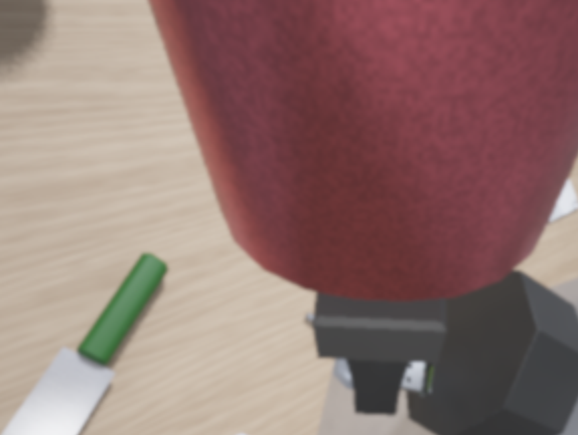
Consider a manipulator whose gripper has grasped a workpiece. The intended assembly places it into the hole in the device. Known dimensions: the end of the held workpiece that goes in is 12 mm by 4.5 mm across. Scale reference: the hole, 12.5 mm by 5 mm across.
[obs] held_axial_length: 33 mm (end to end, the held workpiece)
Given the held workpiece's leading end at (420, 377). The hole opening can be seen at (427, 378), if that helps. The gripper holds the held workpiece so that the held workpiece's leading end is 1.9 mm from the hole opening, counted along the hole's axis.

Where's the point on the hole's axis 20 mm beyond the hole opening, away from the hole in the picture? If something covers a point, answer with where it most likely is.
(384, 360)
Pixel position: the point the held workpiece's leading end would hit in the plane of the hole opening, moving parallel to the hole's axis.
(424, 378)
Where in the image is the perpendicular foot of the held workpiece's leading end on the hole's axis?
(423, 376)
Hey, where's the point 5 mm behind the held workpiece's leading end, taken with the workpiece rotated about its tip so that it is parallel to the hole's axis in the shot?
(410, 372)
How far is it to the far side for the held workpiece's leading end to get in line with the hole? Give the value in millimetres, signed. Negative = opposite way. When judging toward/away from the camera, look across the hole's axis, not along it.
-1.5
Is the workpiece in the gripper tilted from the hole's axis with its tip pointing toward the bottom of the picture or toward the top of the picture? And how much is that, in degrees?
9° up
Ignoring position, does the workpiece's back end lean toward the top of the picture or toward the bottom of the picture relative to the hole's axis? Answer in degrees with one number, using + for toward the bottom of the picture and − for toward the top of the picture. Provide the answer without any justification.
+9
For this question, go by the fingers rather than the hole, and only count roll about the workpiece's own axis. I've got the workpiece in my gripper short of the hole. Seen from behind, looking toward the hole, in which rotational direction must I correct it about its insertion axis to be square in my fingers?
Counter-clockwise
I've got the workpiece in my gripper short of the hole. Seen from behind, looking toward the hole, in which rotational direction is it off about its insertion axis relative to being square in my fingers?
Clockwise
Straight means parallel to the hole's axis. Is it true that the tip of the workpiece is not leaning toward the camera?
No
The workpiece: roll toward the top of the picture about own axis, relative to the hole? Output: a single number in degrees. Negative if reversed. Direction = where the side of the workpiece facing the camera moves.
0
